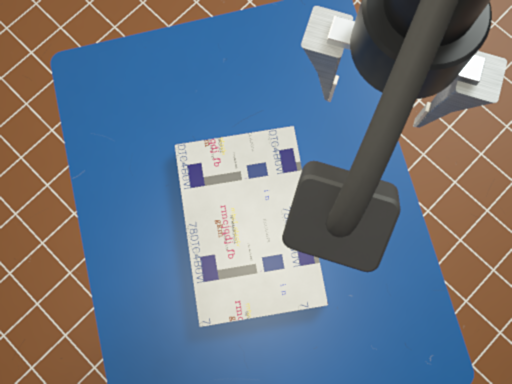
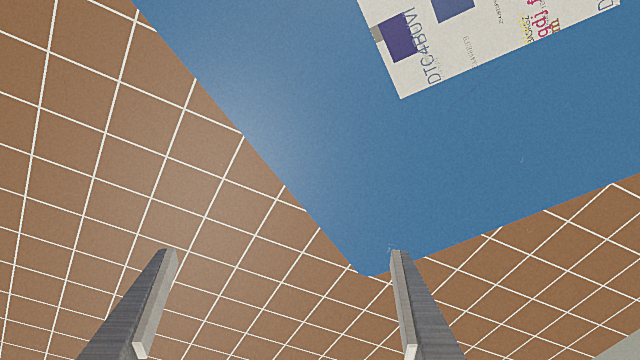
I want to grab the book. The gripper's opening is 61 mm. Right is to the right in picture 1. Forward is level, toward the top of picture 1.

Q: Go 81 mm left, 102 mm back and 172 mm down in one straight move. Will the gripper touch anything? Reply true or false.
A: true
